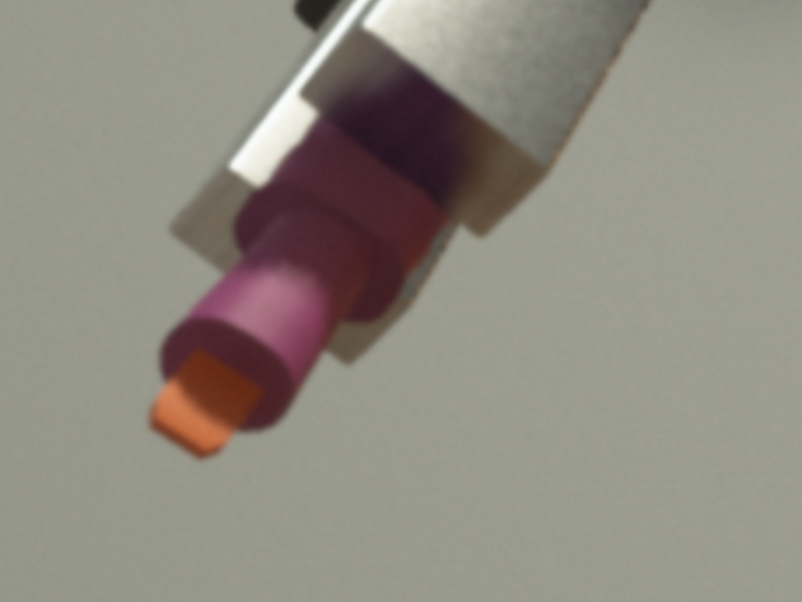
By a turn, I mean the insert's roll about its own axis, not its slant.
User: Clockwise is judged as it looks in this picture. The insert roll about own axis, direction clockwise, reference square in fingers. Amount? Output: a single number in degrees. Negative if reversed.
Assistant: -8
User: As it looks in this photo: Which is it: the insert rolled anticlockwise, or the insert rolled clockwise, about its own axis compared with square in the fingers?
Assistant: Anticlockwise
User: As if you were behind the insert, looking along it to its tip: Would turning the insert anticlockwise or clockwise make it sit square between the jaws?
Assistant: Anticlockwise
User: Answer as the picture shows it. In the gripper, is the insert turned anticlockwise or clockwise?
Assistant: Anticlockwise
